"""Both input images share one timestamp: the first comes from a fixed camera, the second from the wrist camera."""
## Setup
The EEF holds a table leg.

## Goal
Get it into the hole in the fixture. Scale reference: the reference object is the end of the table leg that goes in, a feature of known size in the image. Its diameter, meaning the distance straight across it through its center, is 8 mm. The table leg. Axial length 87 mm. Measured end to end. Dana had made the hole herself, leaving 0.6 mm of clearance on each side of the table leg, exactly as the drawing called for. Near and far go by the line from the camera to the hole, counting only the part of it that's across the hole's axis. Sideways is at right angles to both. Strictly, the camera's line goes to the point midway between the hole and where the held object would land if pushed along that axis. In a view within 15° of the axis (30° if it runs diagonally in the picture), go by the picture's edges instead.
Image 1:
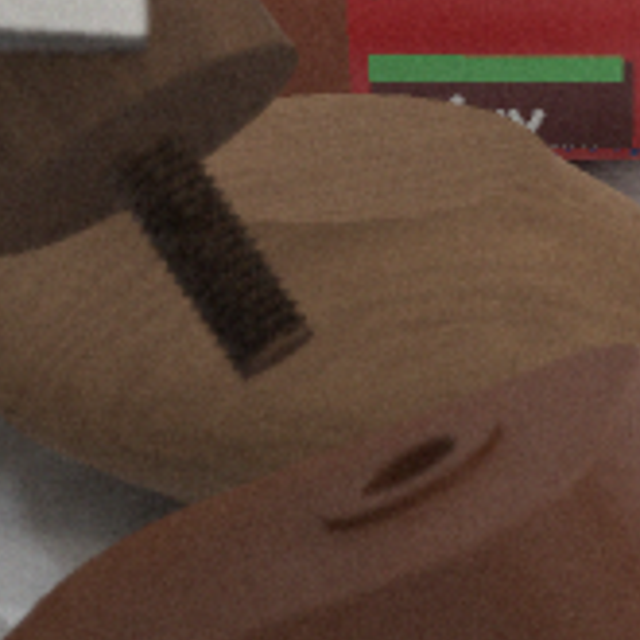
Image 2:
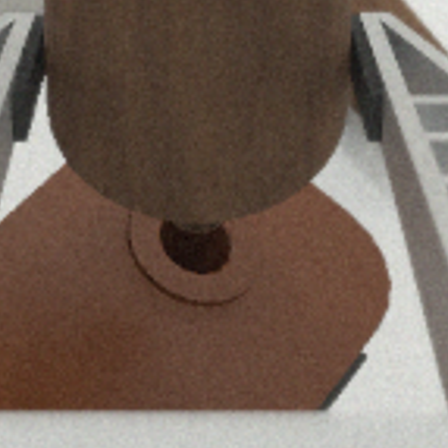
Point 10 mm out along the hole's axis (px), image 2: [223, 193]
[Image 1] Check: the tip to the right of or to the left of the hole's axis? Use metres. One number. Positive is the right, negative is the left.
-0.0051
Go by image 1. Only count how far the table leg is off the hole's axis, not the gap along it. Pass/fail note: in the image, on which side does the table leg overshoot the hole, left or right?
Left
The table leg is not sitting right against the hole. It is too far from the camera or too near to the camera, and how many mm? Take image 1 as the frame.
Too far from the camera, by 3.6 mm.
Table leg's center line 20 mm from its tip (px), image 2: [197, 99]
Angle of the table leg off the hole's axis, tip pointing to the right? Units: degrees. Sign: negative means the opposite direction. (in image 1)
5.0
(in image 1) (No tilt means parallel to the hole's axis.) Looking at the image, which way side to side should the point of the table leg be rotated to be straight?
Left
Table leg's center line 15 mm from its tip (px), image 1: [181, 210]
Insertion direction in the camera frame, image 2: [-0.32, 0.63, 0.70]
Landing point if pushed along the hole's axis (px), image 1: [349, 484]
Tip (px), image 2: [197, 205]
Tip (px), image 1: [278, 356]
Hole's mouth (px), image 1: [406, 465]
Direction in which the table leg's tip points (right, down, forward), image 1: [0.56, 0.83, -0.03]
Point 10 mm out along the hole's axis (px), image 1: [351, 363]
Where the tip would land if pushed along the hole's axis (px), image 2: [162, 264]
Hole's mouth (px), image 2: [196, 239]
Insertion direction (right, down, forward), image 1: [0.43, 0.86, 0.28]
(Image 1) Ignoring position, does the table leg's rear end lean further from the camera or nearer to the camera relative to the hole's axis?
Further
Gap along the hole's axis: 0.0128 m
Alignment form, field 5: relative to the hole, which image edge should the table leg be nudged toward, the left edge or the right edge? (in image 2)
Right edge
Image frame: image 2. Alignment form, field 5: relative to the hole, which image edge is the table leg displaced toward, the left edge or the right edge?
Left edge
